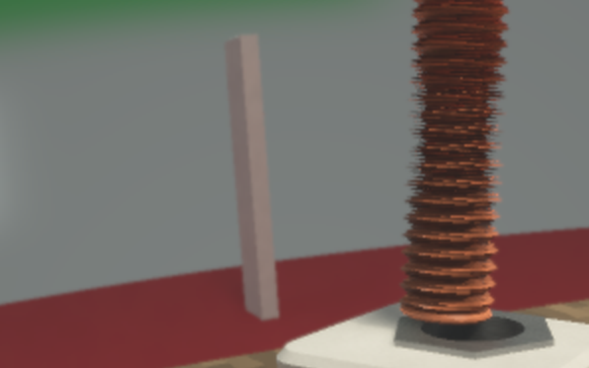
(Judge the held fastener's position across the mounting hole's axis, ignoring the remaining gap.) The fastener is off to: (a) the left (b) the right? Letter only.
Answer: a
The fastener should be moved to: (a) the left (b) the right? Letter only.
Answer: b
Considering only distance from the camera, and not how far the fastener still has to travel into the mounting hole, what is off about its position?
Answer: It is too far from the camera
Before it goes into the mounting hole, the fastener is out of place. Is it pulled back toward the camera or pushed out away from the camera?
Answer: Pushed out
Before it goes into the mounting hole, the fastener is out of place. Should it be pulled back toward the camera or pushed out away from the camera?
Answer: Pulled back
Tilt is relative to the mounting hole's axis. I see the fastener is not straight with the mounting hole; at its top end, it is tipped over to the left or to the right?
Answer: It is tipped to the right.
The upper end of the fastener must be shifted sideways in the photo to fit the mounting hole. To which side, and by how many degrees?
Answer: Left, 5°
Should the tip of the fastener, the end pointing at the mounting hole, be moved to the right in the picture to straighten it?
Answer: Yes
